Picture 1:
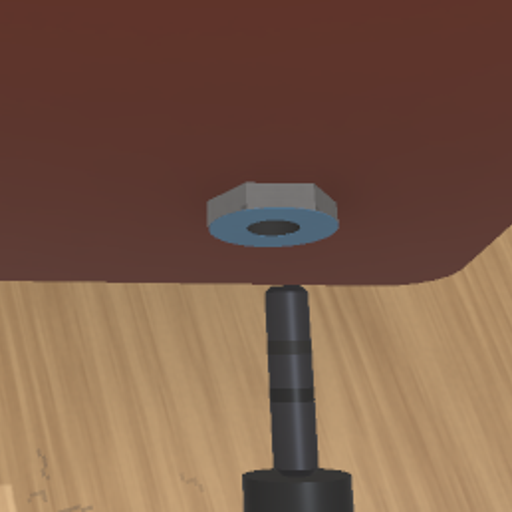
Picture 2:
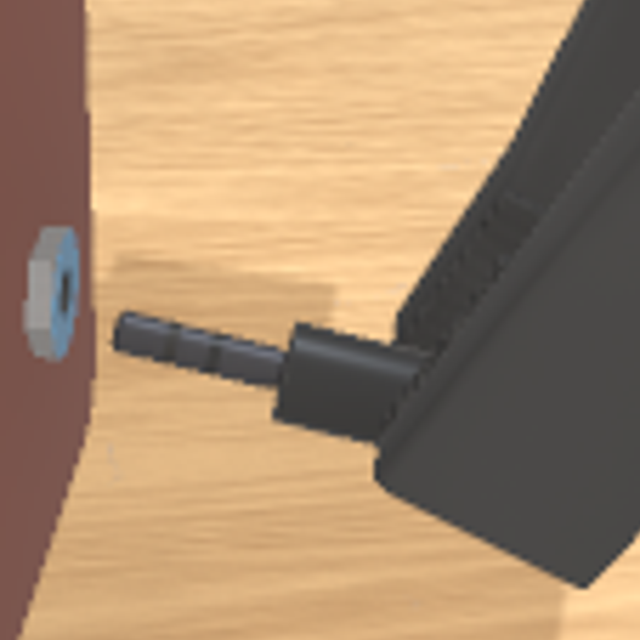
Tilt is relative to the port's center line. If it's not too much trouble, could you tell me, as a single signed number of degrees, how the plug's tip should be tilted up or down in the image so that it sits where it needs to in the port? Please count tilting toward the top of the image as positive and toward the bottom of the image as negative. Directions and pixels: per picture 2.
-8.7°
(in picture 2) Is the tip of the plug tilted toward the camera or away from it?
toward
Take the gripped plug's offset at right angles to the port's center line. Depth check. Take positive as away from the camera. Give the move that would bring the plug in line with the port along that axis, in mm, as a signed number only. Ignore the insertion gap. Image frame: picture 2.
-3.2
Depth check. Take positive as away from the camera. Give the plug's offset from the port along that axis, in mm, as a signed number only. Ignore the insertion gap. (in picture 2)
+3.2
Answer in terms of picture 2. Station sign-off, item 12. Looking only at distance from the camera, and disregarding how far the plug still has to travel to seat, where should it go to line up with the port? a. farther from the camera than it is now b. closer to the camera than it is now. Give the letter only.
b
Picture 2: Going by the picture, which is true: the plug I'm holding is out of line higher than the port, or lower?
lower
